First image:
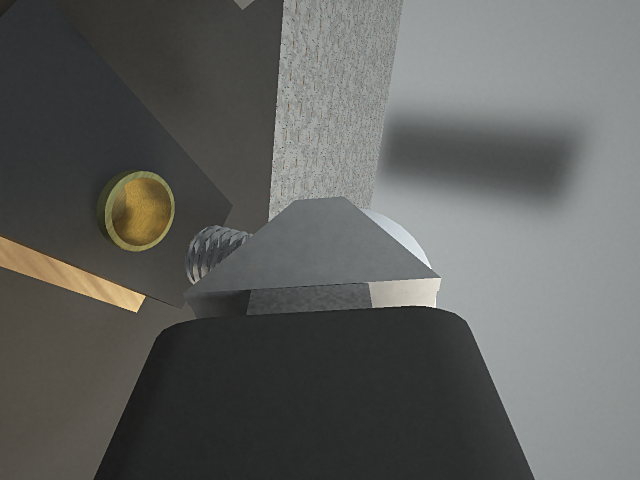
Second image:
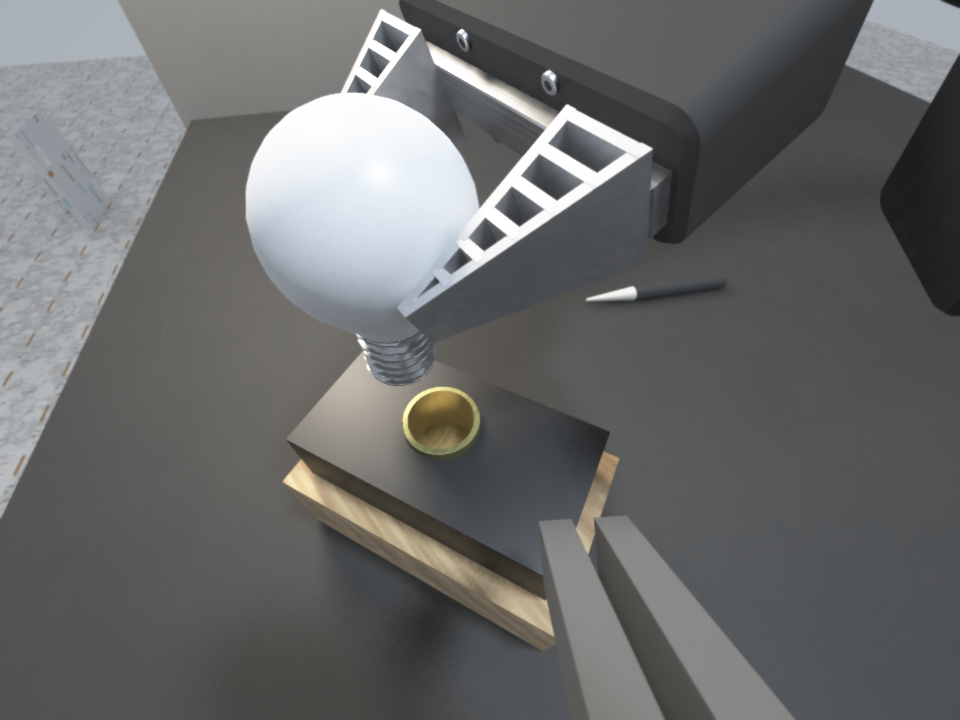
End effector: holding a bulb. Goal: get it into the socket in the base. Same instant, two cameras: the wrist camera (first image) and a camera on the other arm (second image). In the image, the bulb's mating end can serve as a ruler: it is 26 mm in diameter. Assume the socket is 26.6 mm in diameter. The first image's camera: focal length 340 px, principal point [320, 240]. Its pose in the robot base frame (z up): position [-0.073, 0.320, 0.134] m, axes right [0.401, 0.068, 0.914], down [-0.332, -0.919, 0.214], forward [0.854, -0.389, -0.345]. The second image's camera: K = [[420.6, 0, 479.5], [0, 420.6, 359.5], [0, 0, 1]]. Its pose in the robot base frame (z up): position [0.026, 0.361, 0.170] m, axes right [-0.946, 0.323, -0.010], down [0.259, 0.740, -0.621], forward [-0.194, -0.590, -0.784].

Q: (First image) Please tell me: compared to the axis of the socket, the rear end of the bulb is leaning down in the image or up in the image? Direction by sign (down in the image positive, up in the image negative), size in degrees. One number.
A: -1

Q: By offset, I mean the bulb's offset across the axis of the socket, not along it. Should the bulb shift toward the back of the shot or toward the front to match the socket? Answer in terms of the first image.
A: Toward the front

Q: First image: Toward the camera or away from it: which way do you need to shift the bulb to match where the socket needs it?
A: Toward

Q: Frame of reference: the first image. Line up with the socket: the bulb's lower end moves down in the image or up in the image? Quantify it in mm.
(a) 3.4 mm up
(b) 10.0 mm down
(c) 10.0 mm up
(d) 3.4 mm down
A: c
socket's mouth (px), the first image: [144, 212]
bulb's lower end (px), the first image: [206, 255]
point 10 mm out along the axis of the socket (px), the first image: [163, 217]
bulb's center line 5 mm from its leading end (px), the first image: [216, 258]
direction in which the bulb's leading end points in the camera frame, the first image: [-0.91, -0.19, 0.37]
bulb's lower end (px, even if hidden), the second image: [402, 359]
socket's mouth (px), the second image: [440, 418]
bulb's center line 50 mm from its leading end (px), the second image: [377, 252]
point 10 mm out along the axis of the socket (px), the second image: [438, 404]
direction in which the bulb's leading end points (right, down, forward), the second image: [-0.01, 0.60, 0.80]
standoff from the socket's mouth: 21.2 mm
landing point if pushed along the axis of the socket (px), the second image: [409, 391]
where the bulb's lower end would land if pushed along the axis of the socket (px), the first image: [166, 244]

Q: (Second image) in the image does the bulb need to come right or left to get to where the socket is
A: right
